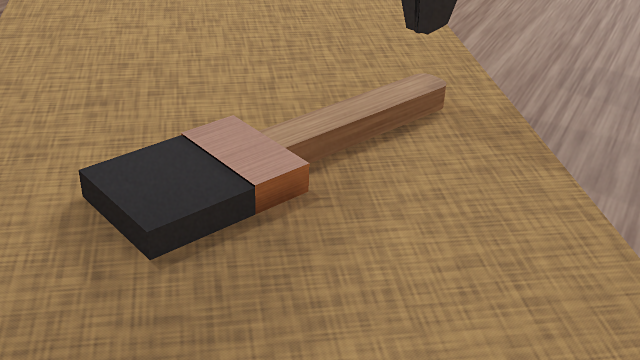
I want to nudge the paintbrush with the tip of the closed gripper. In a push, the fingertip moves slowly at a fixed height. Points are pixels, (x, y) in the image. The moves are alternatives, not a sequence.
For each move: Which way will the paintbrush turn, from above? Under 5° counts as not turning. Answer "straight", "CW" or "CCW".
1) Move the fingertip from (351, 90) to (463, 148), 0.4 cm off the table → CW
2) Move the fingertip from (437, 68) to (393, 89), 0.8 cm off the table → straight
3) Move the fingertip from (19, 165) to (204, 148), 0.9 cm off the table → CCW
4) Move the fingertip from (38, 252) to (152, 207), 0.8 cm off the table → straight
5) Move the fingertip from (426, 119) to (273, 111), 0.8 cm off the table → CCW
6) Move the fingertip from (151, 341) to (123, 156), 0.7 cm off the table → CW
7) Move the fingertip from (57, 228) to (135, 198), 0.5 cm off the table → straight
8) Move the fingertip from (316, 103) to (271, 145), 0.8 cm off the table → CW
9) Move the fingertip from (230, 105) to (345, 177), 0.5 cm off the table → CW
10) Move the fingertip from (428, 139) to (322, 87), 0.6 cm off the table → CCW
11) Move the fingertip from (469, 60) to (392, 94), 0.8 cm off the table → straight
